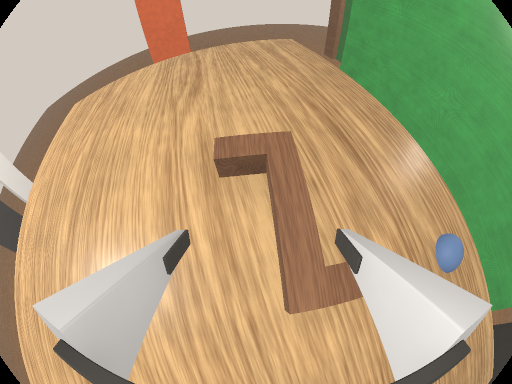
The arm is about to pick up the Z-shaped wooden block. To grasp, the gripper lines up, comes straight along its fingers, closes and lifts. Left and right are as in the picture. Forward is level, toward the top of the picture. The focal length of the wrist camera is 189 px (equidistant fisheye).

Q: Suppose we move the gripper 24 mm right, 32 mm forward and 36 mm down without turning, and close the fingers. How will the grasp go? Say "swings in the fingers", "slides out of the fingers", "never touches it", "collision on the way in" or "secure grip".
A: secure grip

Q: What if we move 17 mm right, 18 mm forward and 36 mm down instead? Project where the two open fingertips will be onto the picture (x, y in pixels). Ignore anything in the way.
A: (225, 229) and (336, 226)

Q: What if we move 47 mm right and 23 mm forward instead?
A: (259, 205) and (382, 202)
